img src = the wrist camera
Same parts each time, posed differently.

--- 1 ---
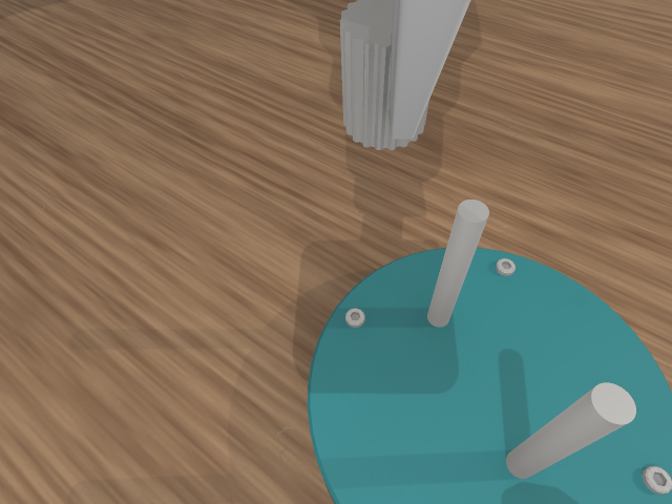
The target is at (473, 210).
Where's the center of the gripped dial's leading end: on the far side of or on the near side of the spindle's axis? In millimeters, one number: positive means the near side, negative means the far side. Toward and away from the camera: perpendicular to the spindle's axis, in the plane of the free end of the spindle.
-10
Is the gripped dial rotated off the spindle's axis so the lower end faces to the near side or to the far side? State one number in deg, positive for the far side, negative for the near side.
+3
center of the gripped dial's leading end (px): (384, 121)

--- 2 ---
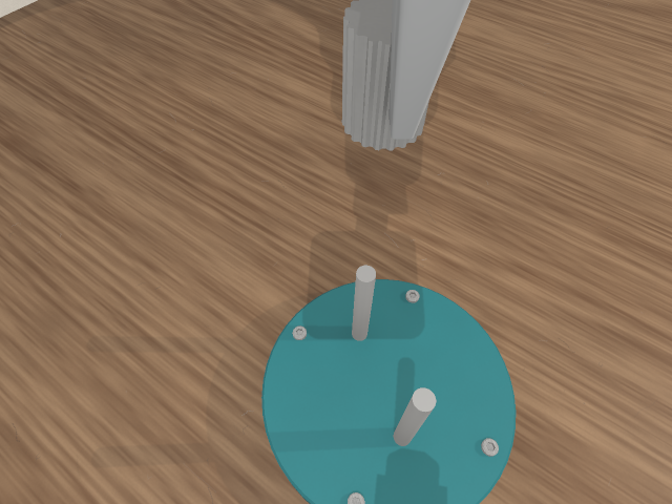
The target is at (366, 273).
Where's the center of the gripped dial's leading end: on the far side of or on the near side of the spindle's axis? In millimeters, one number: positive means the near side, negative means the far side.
0
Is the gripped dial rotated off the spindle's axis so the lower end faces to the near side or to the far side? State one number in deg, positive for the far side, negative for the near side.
0
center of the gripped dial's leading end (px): (382, 122)

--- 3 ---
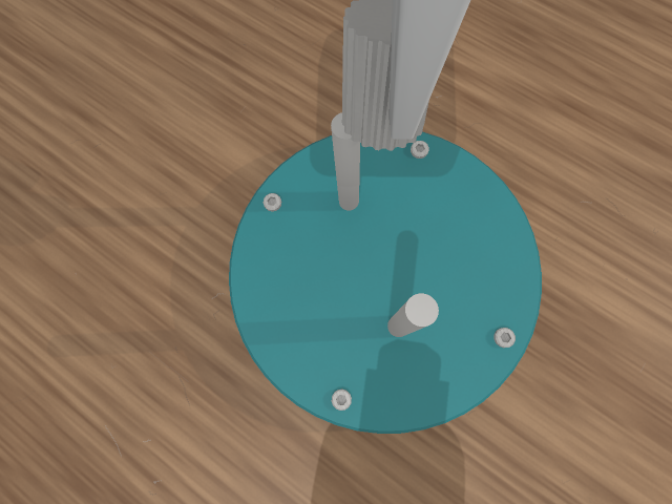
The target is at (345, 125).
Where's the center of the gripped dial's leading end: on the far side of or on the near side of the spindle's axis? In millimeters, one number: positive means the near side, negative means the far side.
+1
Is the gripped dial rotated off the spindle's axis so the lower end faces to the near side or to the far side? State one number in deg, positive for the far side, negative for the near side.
-21
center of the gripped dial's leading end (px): (382, 122)

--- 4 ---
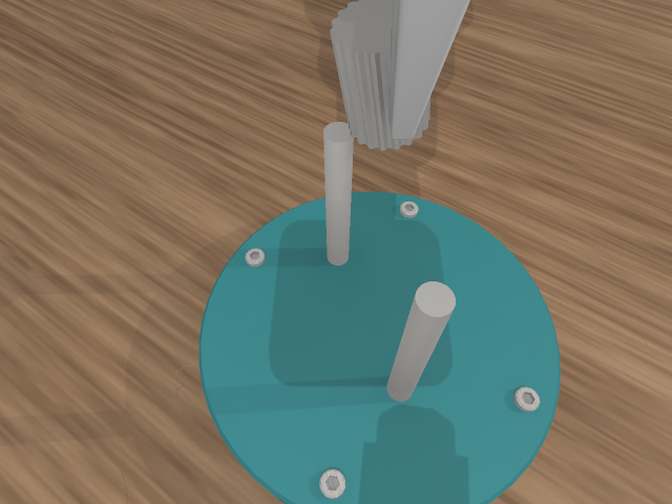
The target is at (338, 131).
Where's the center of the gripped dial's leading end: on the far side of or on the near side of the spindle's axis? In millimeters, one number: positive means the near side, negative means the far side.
-3
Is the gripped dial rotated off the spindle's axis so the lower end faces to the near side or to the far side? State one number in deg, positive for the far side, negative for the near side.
+5
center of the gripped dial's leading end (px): (388, 120)

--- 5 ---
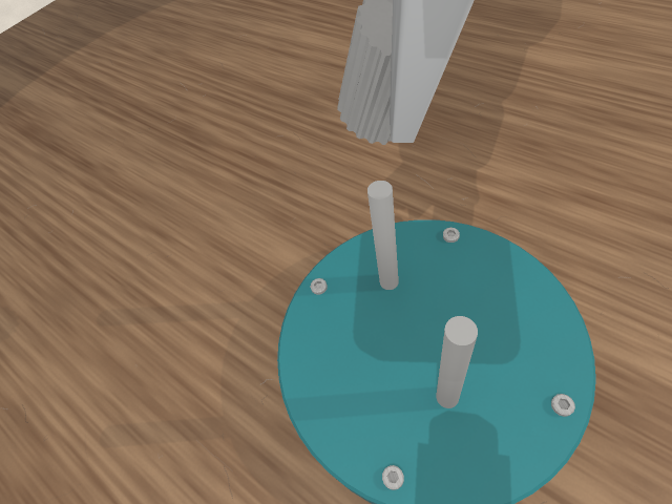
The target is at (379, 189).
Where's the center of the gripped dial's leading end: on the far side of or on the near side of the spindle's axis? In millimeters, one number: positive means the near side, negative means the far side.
0
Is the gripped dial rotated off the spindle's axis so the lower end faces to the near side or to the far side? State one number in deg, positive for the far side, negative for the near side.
+13
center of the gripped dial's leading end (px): (377, 110)

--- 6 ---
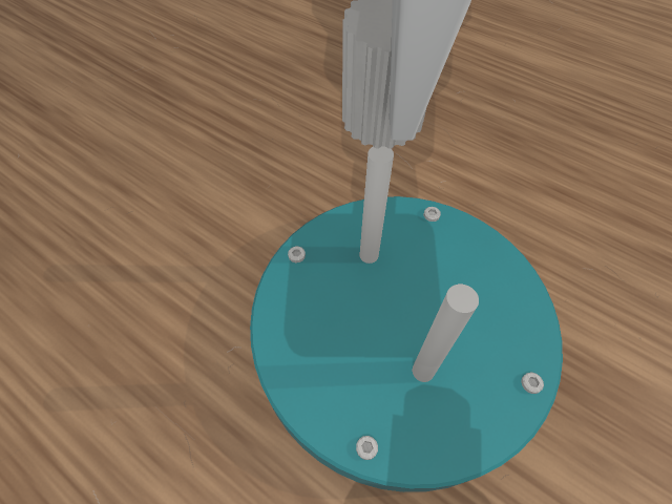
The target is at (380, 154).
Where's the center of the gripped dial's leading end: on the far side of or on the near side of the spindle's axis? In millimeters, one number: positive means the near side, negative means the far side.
+7
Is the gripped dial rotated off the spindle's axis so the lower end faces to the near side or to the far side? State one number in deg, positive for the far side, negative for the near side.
+3
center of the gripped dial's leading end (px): (382, 118)

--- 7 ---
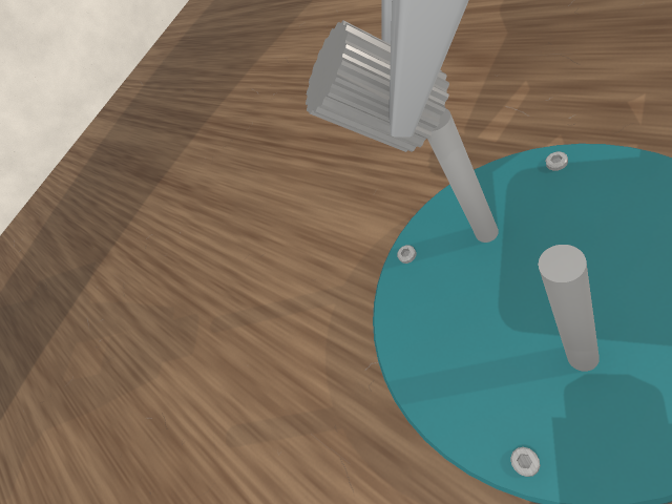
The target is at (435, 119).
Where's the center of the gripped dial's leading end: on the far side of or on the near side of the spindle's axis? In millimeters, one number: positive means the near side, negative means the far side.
+1
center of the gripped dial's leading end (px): (421, 111)

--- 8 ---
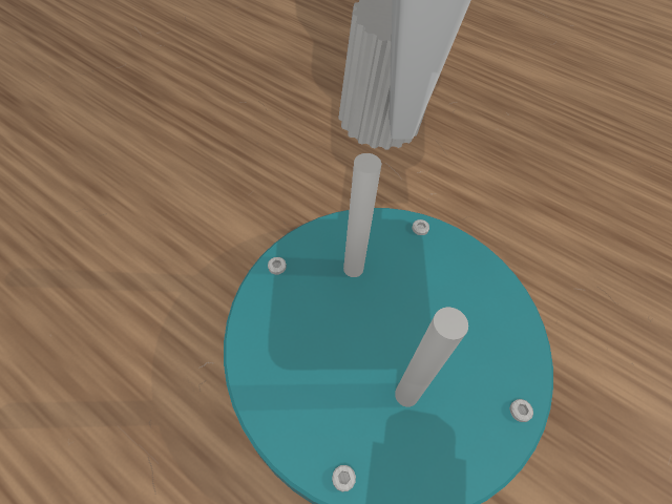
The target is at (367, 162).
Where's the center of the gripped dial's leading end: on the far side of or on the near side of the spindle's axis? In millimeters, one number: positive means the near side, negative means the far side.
0
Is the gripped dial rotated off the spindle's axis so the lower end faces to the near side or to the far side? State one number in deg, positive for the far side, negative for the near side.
+1
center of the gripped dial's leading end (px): (379, 119)
